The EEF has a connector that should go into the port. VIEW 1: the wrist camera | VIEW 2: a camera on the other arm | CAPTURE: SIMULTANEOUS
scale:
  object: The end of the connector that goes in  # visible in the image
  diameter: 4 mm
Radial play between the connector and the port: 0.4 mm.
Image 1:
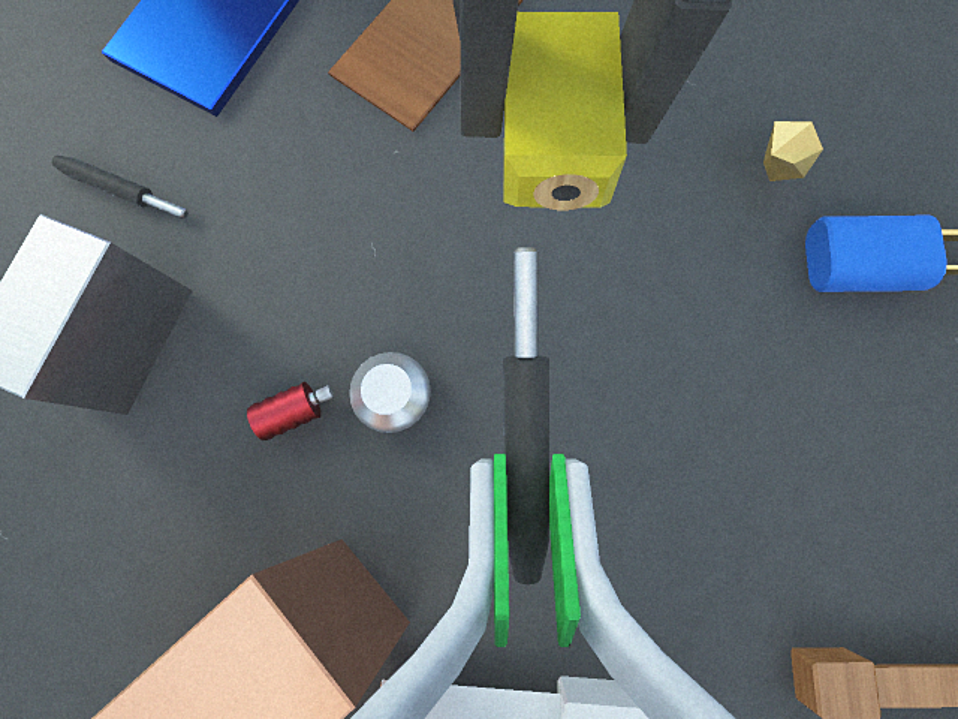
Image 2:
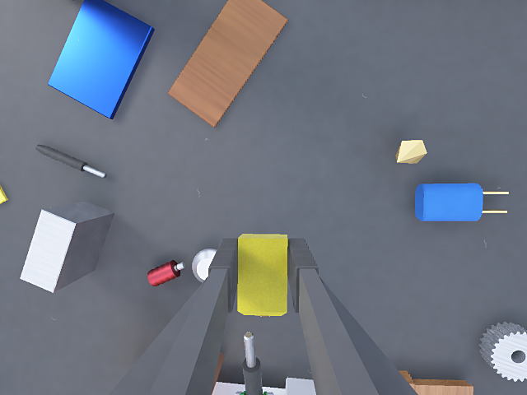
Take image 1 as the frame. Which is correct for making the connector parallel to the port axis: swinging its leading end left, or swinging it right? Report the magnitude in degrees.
left, 1°
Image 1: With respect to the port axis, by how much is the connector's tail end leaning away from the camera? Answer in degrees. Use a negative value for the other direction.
27
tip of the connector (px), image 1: (525, 248)
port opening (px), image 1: (565, 193)
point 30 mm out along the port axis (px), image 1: (570, 370)
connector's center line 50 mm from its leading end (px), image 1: (527, 538)
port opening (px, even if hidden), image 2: (265, 311)
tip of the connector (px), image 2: (248, 334)
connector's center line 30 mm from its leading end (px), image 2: (253, 381)
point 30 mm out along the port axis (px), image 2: (264, 386)
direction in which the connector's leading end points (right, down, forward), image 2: [-0.05, -0.89, -0.46]
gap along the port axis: 9.8 mm
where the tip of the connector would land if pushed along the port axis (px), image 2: (248, 310)
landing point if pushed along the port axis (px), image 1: (525, 194)
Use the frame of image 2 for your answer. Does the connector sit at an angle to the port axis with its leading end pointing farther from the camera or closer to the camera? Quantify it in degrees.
closer, 27°
